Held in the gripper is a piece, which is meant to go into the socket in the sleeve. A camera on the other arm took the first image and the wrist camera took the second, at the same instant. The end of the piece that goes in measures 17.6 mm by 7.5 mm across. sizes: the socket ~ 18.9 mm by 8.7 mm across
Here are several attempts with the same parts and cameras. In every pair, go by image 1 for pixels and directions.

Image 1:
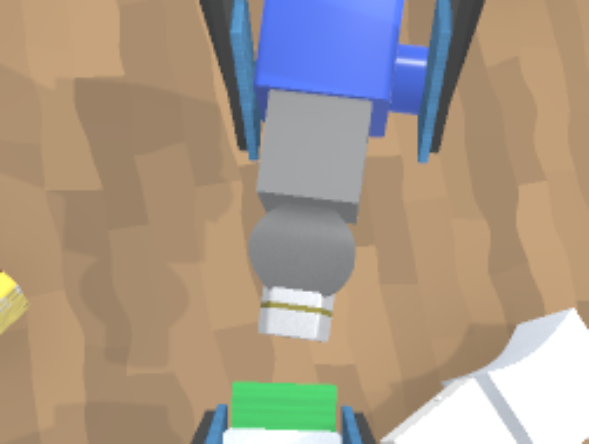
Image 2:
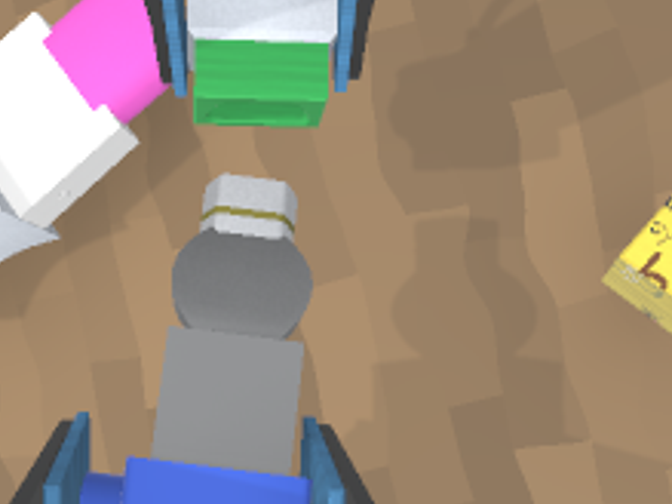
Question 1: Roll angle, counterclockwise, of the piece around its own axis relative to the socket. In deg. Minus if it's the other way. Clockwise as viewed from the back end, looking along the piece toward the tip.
-0.2

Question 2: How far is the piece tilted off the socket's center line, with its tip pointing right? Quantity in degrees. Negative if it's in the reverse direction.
-5.9

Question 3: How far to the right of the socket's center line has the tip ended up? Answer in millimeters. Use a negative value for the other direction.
+1

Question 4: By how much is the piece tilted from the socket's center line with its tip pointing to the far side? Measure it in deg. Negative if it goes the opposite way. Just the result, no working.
+3.1

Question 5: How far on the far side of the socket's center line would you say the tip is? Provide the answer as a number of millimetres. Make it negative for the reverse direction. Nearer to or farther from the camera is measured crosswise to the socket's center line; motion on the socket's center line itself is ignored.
+6
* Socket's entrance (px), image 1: [286, 384]
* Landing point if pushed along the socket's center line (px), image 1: [290, 384]

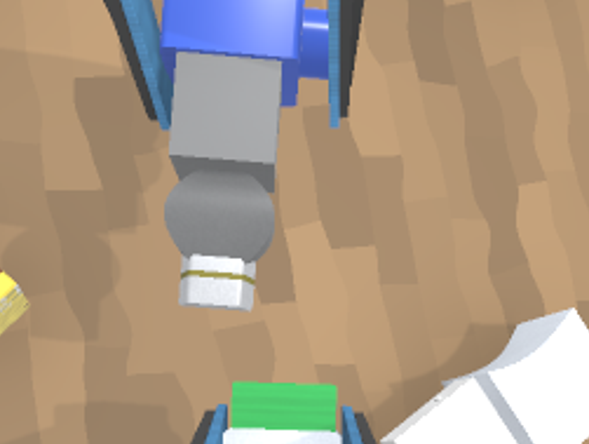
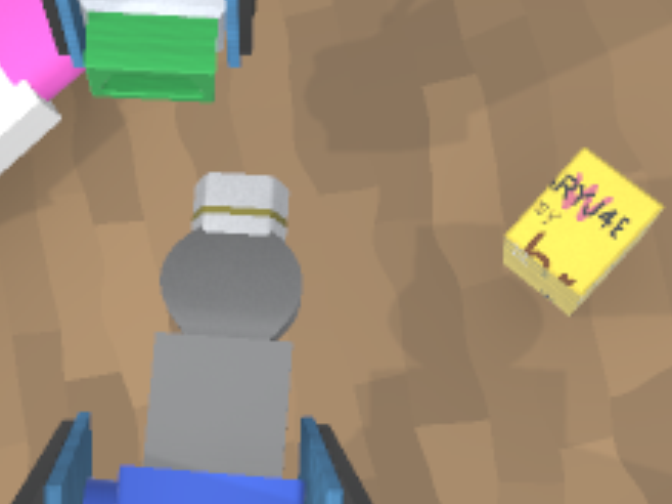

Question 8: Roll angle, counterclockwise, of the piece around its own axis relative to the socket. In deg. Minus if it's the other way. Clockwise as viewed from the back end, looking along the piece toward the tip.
+5.3

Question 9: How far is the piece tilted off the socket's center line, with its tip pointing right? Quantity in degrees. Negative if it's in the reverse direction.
-2.5

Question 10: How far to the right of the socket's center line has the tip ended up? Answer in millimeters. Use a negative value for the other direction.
-17

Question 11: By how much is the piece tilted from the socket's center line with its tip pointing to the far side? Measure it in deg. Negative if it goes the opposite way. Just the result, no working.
+0.3

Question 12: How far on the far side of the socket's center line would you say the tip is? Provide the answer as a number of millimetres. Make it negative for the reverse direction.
+1
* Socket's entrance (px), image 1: [286, 384]
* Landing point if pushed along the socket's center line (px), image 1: [211, 381]
